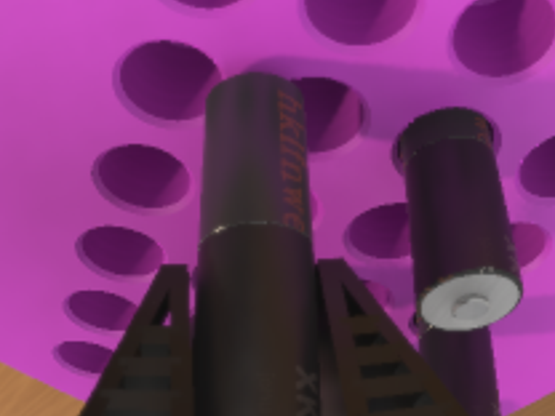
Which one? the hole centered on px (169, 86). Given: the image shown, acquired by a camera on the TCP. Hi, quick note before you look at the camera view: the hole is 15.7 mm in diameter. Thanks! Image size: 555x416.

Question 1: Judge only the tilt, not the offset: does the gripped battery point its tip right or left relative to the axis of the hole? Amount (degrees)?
left, 6°
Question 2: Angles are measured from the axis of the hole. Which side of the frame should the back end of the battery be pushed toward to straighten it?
Left
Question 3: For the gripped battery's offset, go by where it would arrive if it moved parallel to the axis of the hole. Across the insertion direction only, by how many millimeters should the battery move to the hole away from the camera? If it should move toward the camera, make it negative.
+2 mm
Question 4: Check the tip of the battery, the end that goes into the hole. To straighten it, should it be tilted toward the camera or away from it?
Away from it
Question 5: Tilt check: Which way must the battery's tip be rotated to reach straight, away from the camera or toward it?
The tip must be rotated 7° away from the camera.
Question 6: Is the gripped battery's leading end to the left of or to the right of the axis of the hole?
right
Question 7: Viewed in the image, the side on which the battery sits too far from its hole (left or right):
Right
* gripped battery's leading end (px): [254, 103]
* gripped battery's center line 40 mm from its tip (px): [255, 361]
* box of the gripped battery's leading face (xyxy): [205, 70, 303, 134]
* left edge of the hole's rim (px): [118, 76]
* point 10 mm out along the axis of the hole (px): [158, 131]
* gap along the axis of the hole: 3 mm
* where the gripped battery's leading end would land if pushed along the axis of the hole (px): [255, 92]
